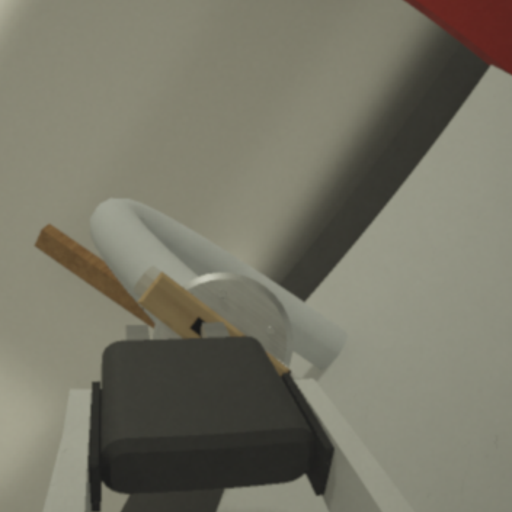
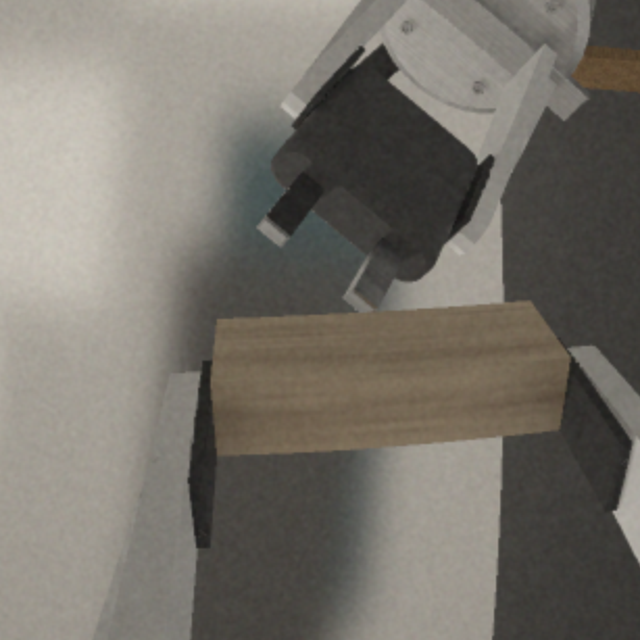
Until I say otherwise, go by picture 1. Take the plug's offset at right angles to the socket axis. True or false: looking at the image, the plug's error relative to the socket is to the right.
False
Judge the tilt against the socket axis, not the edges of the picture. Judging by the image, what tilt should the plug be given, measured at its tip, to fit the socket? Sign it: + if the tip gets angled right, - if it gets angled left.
12°
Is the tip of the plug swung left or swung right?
It's swung left.
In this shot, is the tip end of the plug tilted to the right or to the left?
It's tilted to the left.
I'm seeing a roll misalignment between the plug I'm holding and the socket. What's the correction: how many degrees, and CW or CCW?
37° CW
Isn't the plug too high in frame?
Yes
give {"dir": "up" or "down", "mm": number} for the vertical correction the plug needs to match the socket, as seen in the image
{"dir": "down", "mm": 6}
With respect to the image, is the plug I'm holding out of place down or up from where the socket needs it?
up
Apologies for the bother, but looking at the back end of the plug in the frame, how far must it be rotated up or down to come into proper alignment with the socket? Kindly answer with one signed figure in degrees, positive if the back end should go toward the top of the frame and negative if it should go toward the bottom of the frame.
+27°
